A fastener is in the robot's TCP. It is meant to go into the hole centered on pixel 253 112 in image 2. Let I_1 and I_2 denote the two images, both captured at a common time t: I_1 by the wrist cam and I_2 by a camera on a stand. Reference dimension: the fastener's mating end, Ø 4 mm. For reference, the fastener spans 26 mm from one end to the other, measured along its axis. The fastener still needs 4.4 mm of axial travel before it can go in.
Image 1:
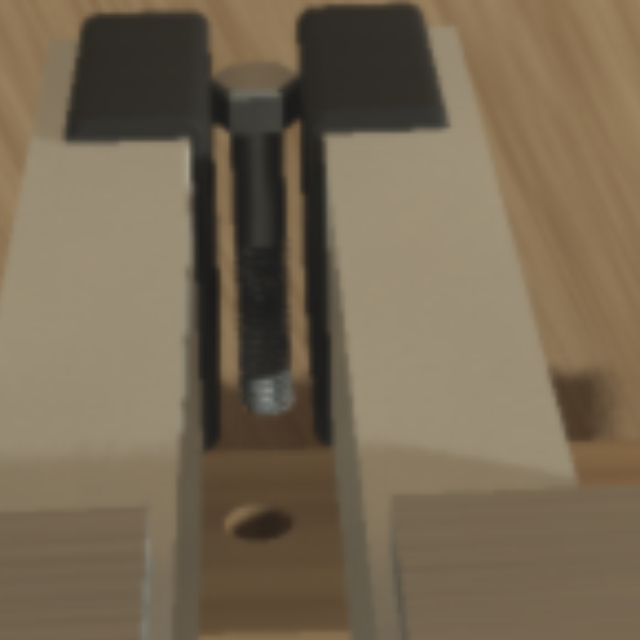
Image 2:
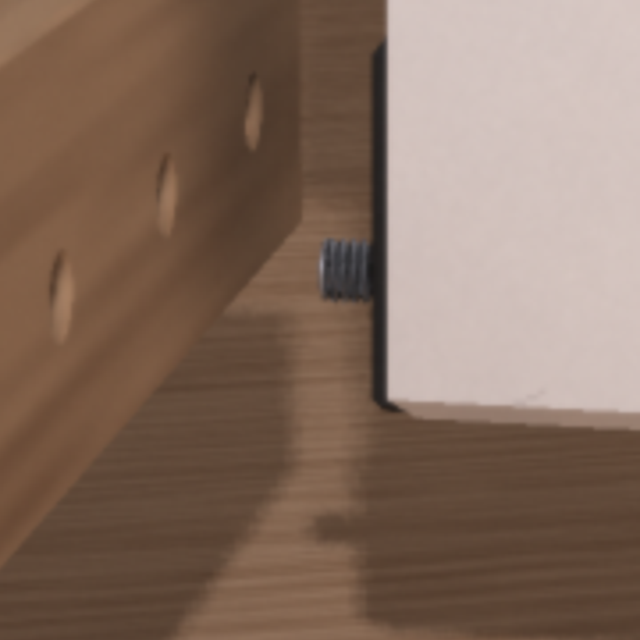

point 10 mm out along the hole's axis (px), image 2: (418, 117)
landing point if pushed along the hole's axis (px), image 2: (252, 267)
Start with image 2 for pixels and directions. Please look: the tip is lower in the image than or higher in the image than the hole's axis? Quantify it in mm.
lower, 9.3 mm
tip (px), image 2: (323, 269)
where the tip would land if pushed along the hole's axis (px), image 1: (268, 454)
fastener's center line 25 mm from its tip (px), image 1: (255, 83)
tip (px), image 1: (266, 402)
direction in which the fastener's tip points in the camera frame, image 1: [0.02, 0.95, 0.32]
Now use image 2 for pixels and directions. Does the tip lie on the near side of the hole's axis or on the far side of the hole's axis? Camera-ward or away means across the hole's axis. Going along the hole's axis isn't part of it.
far side
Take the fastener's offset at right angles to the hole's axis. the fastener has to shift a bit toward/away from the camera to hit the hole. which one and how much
toward, 1.5 mm
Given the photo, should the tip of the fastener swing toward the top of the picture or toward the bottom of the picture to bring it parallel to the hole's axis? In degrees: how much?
0.0°
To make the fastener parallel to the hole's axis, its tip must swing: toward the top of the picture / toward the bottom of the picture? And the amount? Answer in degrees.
0.0°
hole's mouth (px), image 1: (259, 522)
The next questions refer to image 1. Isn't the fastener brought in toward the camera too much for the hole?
No
